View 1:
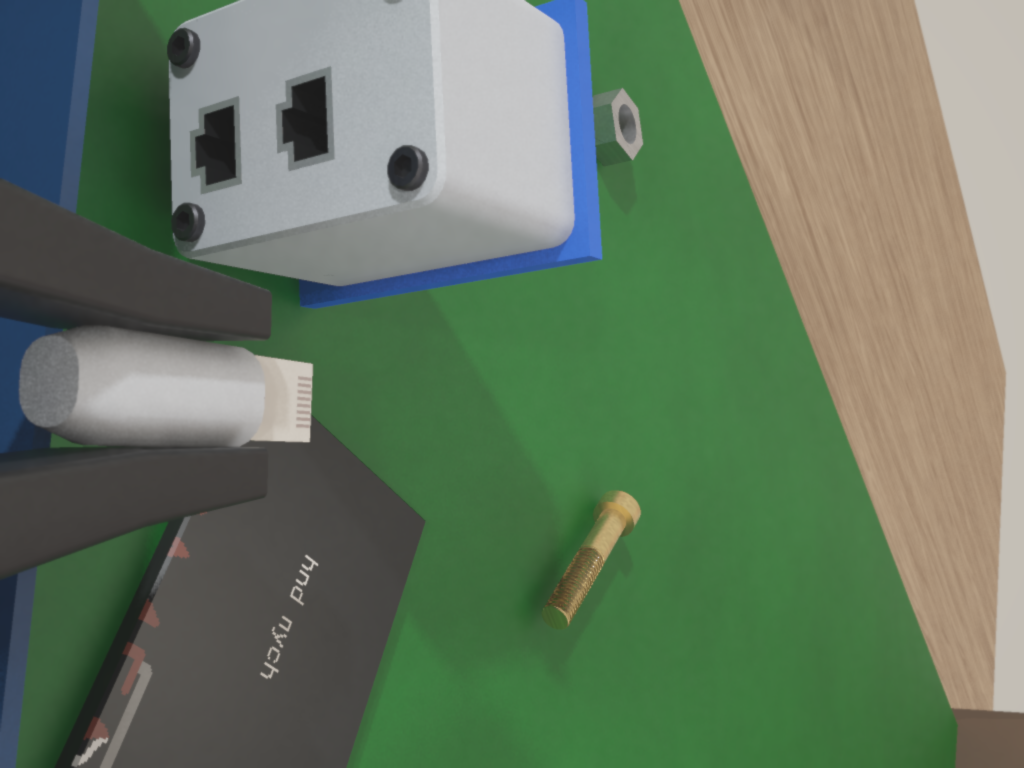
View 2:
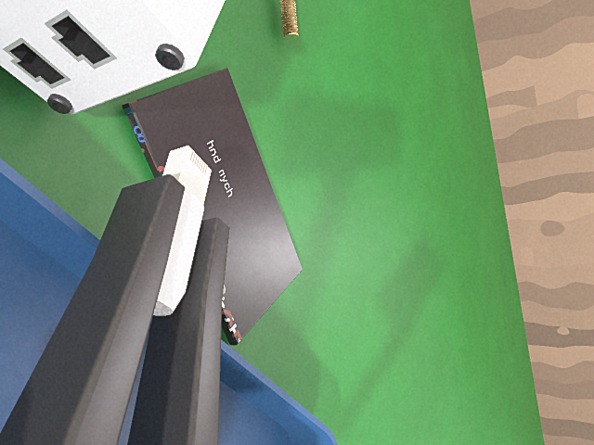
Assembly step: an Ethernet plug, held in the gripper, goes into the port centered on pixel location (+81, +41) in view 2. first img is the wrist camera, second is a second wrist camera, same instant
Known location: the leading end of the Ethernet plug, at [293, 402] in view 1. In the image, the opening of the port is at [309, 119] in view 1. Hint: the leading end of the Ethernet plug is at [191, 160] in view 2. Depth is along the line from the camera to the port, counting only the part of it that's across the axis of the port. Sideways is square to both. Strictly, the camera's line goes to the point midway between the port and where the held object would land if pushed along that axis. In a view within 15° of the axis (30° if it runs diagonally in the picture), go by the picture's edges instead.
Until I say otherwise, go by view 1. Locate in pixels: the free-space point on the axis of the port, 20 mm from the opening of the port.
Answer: [209, 82]
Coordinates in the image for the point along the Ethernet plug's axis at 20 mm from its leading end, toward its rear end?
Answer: [208, 395]
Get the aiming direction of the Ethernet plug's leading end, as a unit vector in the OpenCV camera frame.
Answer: [0.38, 0.07, 0.92]
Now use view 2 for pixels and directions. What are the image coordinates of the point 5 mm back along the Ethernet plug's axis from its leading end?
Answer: [187, 173]
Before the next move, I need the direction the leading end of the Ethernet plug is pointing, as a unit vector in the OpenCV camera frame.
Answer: [0.08, -0.82, 0.56]
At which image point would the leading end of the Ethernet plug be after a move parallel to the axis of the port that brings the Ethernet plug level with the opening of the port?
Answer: [193, 155]
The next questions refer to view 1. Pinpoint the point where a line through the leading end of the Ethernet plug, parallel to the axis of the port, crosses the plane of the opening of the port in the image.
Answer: [300, 403]
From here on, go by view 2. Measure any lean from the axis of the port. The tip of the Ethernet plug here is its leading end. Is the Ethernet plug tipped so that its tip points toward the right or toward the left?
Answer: Its tip points toward the left.
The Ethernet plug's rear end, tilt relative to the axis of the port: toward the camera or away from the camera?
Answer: Toward
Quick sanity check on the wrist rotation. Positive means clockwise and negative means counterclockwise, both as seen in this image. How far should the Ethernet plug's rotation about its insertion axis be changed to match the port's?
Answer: -5°
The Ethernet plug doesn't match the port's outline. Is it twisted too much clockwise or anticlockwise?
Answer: clockwise
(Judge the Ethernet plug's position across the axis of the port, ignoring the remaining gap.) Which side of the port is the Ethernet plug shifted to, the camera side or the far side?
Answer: The far side, 22.9 mm.
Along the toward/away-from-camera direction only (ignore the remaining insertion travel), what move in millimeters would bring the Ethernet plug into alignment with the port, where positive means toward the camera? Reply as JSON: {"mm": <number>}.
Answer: {"mm": 22.9}
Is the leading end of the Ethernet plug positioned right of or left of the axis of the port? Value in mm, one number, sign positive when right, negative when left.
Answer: 37.0
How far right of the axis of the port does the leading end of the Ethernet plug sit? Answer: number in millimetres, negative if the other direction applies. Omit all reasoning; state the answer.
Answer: 37.0
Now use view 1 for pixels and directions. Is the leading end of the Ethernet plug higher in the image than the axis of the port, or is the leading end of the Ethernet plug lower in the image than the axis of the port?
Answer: Lower
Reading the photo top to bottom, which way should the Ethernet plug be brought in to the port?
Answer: Toward the top
